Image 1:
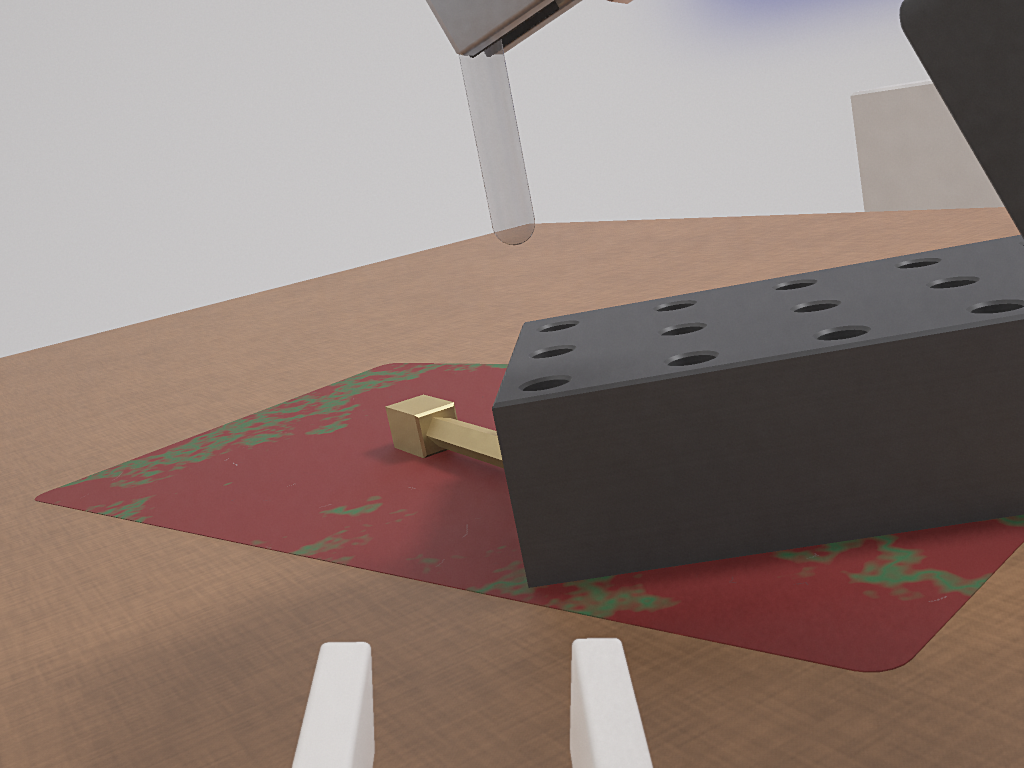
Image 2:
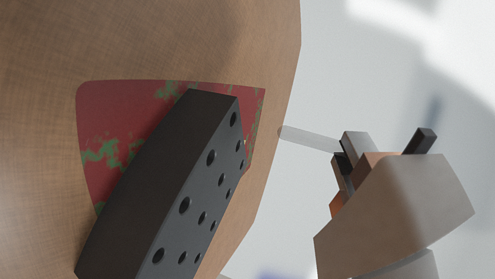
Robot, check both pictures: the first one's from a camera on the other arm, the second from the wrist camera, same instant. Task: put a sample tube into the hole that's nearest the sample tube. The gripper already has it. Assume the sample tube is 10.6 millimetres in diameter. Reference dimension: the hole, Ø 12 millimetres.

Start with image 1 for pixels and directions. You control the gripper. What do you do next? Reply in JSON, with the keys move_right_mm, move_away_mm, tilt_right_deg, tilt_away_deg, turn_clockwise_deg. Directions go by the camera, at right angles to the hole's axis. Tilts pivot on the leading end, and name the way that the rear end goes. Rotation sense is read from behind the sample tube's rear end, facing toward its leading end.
{"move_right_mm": 0.3, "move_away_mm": -0.1, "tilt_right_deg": 0, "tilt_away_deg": 0, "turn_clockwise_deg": 0}
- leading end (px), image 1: (517, 244)
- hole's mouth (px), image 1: (545, 383)
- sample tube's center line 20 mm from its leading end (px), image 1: (501, 162)
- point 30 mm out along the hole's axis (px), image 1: (522, 265)
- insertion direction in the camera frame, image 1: [0.19, 0.95, 0.23]
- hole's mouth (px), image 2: (233, 119)
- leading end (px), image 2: (277, 130)
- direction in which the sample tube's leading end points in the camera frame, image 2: [-0.92, -0.26, 0.28]
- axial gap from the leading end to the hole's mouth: 35 mm
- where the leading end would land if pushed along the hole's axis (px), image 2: (233, 119)
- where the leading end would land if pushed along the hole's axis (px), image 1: (544, 383)
